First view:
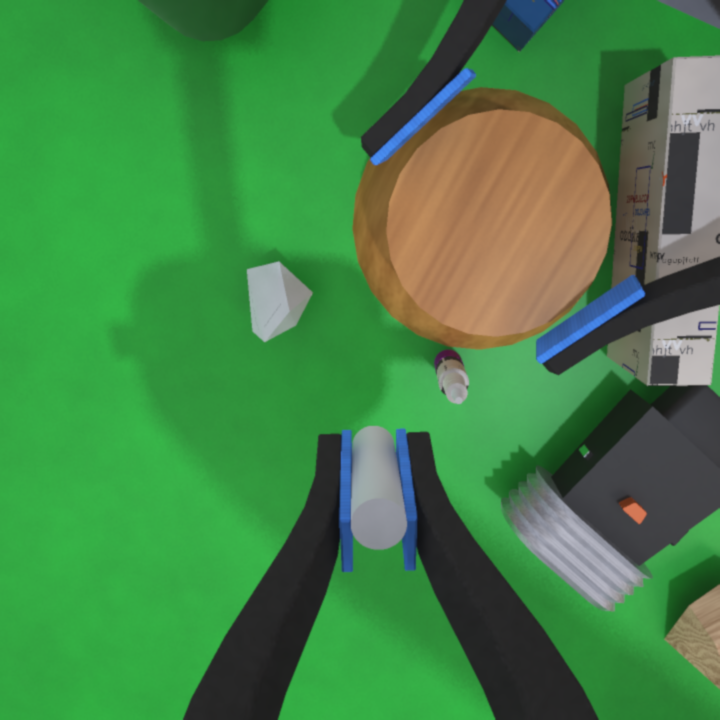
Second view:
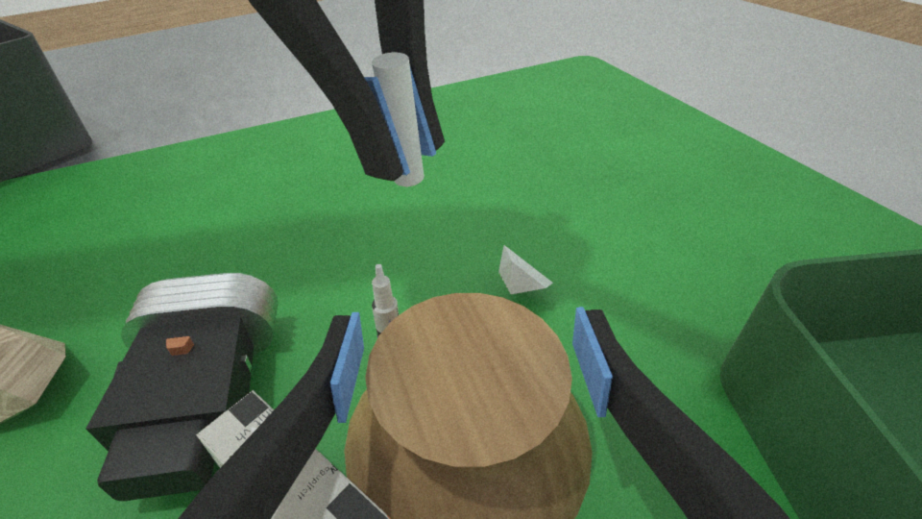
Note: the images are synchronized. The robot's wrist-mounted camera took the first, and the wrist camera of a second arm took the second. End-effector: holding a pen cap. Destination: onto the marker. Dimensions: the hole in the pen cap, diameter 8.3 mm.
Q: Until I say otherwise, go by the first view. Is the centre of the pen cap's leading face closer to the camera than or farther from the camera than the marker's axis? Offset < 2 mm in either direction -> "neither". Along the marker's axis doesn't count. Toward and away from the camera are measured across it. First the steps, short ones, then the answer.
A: The first view: leading end at (373, 445), marker at (458, 400)
The second view: leading end at (408, 177), marker at (378, 266)
Let g be the gap along the axis, d the offset away from the first view's camera, and s the offset to the right in the first view
s ≈ -25.3 mm
In the first view it looks 5.6 mm out along the axis: 0.3 g + 0.93 d + 0.21 s = 5.6
In the second view it looks 30.9 mm out along the axis: 0.74 g + 0.5 d - 0.45 s = 30.9
Solving: g = 23.6 mm, d = 4.1 mm
Answer: farther

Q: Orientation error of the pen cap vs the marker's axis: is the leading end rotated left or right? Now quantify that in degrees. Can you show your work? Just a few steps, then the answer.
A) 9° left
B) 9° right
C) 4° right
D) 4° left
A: Leading end at (373, 445)
30 mm back along its center line: (376, 493)
If it were straight, that would be at (367, 492)
The difference has a component of 9.4 px right
At about 4.39 px/mm, that's 9.4 / 4.39 = 2.1 mm
Its back end leans asin(2.1 / 30) = 4° that way, so its leading end points left
Answer: D

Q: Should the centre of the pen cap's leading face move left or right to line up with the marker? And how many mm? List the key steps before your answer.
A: Leading end at (373, 445), marker at (458, 400)
Gap along the axis ≈ 23.8 mm
Pushed straight on, it lands at (377, 417)
Its miss has a component of 82.9 px left
Scale that way ≈ 3.28 px/mm
Offset = 82.9 / 3.28 = 25.3 mm
Answer: 25.3 mm right
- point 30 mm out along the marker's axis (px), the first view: (468, 434)
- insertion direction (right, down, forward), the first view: [0.07, -0.23, 0.97]
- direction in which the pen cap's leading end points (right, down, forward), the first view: [0.00, -0.23, 0.97]
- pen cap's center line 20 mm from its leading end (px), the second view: (401, 130)
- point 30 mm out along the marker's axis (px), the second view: (367, 200)
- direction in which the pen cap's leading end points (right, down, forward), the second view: [0.06, 0.70, 0.71]
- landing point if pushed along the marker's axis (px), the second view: (413, 227)

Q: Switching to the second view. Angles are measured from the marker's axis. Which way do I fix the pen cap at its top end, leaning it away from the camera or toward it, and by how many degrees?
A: Away from the camera, 3°
